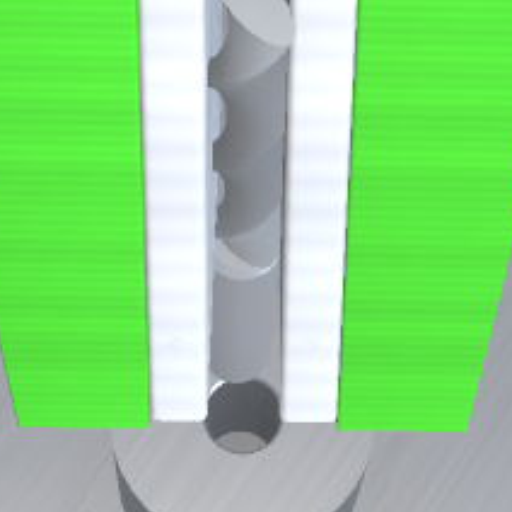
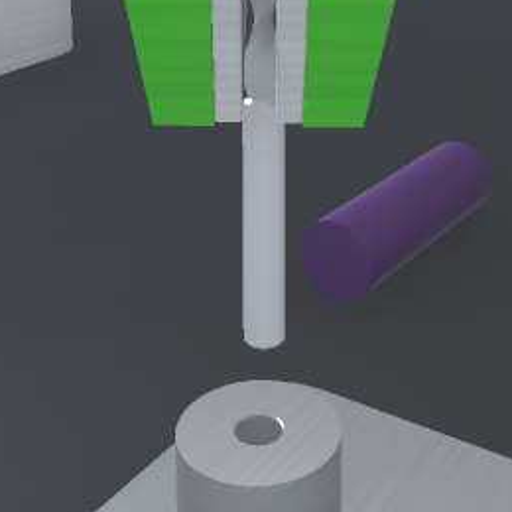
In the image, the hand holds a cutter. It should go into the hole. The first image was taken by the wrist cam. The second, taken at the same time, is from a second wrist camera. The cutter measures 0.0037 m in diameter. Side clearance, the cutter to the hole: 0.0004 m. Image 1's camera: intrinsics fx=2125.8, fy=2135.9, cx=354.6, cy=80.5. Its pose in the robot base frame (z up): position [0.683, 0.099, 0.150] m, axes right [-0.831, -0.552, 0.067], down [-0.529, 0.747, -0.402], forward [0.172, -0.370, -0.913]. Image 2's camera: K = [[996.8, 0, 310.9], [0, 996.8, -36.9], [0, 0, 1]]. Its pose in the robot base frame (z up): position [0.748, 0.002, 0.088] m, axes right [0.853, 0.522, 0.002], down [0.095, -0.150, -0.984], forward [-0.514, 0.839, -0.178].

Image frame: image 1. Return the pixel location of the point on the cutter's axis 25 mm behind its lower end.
(243, 221)
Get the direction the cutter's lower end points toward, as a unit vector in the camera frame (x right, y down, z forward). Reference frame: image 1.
[-0.06, 0.34, 0.94]
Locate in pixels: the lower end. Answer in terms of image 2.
(264, 341)
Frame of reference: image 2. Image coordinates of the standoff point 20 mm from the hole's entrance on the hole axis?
(257, 228)
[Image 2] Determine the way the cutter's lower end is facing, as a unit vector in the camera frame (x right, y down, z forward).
[0.00, 0.99, 0.11]
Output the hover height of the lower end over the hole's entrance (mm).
10 mm
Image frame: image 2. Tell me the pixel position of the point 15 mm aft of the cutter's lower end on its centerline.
(263, 180)
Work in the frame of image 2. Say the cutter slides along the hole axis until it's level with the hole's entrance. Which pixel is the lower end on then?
(264, 435)
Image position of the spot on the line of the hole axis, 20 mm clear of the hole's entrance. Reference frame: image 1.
(250, 308)
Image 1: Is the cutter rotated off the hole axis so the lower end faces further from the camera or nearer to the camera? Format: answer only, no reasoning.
Further
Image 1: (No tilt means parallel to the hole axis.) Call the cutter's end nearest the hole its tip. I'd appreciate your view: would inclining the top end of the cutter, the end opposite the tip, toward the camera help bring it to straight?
No
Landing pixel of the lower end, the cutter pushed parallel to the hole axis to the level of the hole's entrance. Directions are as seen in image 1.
(233, 397)
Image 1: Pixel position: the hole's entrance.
(243, 413)
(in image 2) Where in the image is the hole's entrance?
(258, 428)
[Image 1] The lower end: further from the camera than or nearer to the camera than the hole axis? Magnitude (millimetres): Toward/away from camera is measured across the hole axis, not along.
Further, 1 mm
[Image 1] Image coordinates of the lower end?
(236, 350)
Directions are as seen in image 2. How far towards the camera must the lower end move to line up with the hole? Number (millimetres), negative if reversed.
-1
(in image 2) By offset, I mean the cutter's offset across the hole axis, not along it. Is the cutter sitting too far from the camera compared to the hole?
No
